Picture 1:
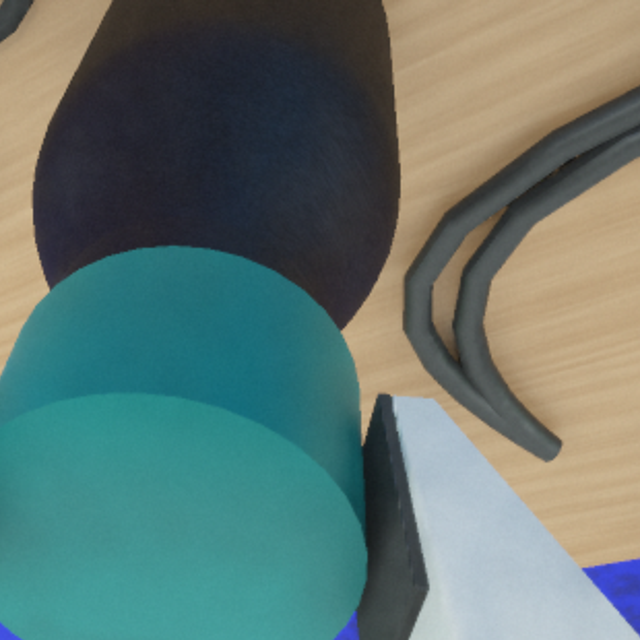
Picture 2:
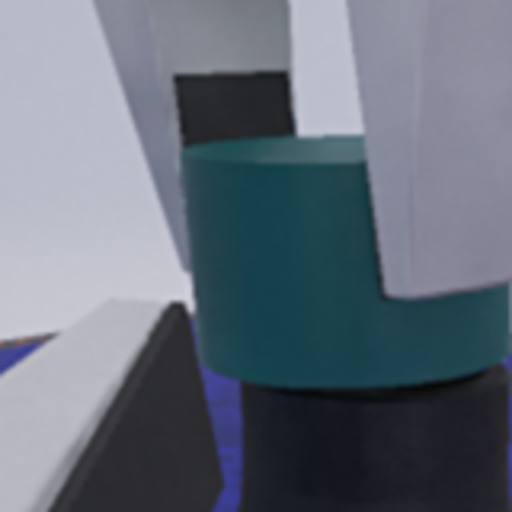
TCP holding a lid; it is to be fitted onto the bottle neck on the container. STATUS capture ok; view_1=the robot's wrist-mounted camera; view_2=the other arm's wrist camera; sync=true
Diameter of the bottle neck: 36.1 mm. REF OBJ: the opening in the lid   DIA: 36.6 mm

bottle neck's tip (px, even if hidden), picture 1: (169, 405)
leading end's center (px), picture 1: (178, 404)
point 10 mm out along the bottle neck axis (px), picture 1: (157, 461)
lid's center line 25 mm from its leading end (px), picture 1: (149, 554)
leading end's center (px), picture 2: (358, 351)
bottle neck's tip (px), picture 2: (377, 366)
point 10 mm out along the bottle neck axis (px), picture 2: (377, 291)
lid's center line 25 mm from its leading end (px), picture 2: (347, 157)
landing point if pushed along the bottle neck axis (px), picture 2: (358, 366)
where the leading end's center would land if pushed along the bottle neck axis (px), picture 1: (180, 393)

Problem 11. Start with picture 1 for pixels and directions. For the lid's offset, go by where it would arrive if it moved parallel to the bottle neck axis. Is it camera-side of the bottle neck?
Yes.

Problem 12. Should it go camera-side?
No.

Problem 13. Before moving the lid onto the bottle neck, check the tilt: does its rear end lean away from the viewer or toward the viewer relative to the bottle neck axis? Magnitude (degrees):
toward, 3°

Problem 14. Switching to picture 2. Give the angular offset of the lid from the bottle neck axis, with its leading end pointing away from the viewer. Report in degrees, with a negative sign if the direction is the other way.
1

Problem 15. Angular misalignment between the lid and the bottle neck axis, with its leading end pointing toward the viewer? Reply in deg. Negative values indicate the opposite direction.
-1
